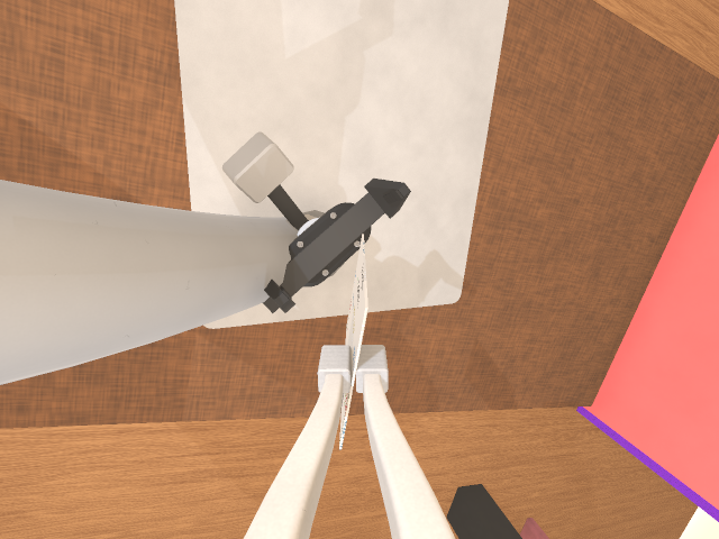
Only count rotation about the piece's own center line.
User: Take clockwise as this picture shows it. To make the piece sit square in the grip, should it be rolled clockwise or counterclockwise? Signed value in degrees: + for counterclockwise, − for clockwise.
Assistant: 9

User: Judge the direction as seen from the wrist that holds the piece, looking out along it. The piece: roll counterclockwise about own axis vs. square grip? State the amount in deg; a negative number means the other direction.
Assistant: -9

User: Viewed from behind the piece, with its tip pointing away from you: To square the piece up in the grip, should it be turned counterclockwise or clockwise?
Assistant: counterclockwise
